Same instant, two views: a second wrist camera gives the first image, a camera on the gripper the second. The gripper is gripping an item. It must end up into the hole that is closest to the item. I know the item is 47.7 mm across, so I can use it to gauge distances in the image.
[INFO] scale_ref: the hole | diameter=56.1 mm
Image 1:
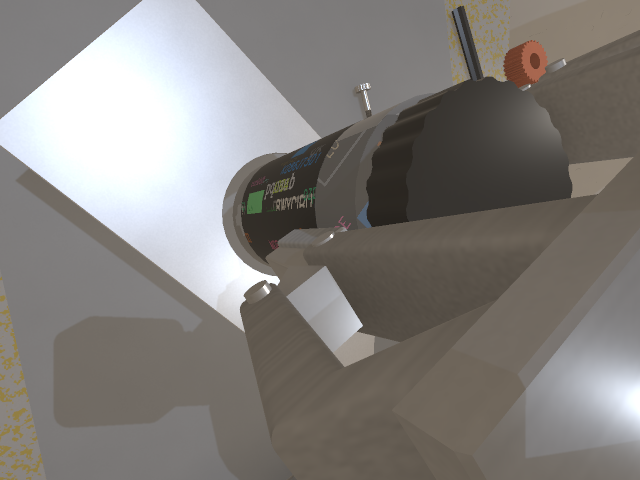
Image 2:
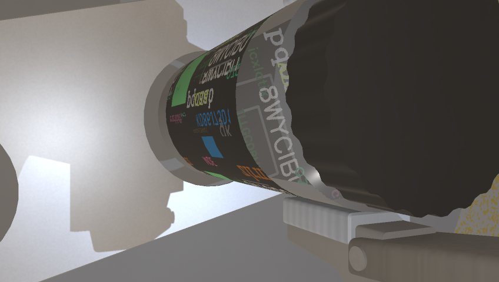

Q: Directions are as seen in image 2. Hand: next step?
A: It's lined up and straight, so slide it straight in.
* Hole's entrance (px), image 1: [284, 214]
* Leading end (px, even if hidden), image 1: [284, 215]
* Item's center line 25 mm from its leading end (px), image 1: [308, 213]
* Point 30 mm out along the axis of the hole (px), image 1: [312, 212]
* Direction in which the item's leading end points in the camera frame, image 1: [-0.45, -0.03, 0.90]
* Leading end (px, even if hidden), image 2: [215, 116]
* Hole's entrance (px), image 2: [212, 118]
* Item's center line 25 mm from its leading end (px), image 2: [238, 112]
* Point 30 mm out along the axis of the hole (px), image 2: [240, 114]
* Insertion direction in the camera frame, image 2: [-0.41, 0.00, 0.91]
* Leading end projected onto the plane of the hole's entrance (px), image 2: [213, 116]
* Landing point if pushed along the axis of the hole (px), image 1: [282, 215]
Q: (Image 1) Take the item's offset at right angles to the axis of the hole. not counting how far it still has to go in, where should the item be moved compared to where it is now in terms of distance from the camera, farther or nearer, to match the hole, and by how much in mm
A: farther, 0.9 mm
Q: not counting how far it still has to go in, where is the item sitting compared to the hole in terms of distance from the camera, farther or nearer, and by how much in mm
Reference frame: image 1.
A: nearer, 0.9 mm
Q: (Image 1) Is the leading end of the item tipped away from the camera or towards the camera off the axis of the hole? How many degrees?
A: 0 degrees
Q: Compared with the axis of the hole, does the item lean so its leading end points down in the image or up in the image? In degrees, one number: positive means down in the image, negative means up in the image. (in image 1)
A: 0
